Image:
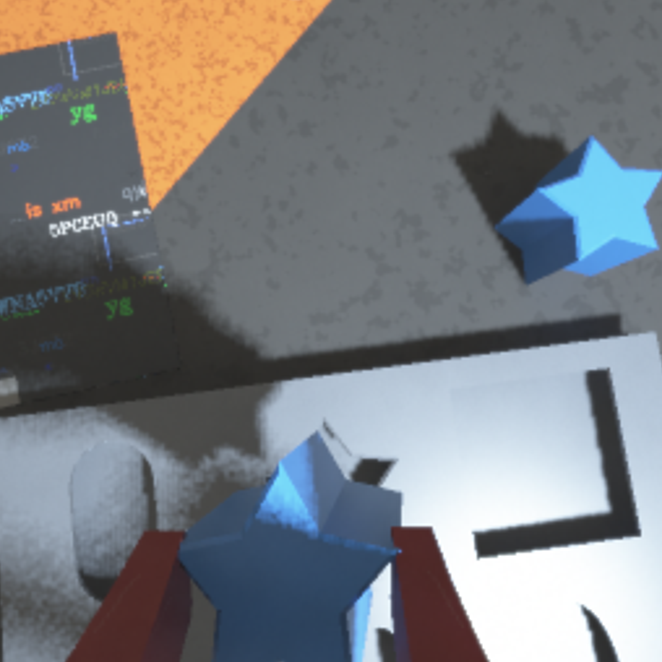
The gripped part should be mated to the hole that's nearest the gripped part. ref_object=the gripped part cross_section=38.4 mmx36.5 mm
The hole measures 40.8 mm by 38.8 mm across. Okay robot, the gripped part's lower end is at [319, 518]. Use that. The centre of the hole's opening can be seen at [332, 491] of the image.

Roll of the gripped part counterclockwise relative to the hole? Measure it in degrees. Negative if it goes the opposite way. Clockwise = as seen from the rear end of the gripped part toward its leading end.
-6.8
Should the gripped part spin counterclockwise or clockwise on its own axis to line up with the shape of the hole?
Counterclockwise
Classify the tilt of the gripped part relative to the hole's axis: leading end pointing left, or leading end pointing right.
Right
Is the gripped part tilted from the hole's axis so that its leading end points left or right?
Right
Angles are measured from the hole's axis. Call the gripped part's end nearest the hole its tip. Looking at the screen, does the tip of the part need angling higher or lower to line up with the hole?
Lower
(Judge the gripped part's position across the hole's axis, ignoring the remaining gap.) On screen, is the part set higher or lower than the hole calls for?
higher
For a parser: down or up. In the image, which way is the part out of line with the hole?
up
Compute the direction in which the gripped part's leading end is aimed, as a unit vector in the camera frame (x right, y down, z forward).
[0.12, 0.10, 0.99]
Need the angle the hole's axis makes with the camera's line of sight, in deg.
7.9°
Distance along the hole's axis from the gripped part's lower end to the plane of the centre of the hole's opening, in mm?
Unclear from nearly end-on: roughly 55 to 79 mm. A look from the side would settle it.
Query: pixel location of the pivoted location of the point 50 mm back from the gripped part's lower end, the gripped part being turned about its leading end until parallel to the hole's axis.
[325, 573]
